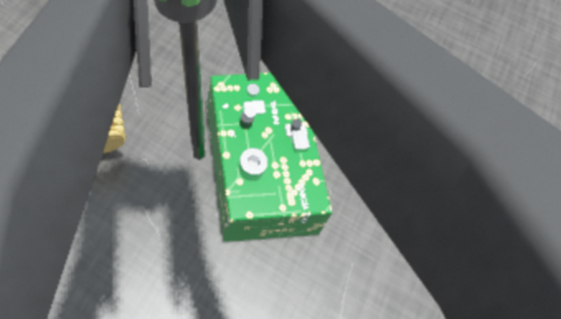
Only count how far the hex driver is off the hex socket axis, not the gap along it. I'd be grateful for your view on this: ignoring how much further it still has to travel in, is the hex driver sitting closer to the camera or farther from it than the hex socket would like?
closer
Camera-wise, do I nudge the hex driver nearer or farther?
farther
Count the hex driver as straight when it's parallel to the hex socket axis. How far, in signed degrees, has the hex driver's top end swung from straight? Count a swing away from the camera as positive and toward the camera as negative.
-2°
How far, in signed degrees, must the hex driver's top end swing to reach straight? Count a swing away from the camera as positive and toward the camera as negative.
+2°
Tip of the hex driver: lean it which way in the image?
Left
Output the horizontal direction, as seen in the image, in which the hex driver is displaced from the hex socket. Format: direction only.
left
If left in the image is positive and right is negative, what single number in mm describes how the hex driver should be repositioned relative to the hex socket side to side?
-18.0 mm
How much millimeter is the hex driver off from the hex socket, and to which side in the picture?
18.0 mm to the left
